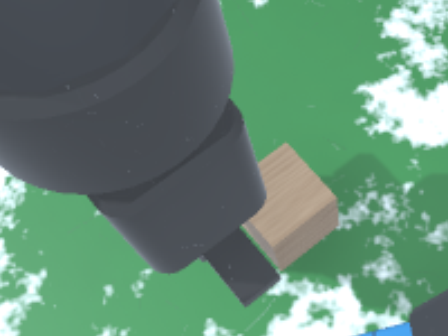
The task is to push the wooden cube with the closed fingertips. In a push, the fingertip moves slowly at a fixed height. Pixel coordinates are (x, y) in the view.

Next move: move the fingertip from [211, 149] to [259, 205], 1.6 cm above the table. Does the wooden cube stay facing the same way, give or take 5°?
No.
